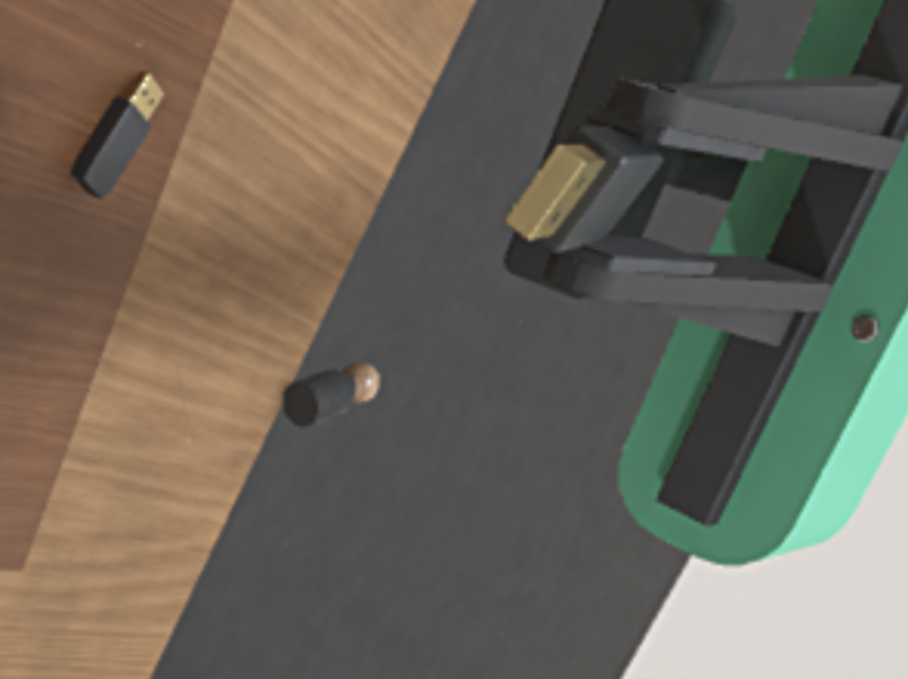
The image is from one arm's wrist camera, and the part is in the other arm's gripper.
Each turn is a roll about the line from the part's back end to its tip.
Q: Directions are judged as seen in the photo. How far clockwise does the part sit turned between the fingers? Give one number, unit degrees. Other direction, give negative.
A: +17
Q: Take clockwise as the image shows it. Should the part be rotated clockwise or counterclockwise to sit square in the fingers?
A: counterclockwise
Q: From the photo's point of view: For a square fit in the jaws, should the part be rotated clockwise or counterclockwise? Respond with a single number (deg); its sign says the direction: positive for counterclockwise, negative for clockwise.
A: +17
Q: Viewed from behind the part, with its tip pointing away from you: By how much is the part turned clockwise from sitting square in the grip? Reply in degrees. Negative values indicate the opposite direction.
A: -17
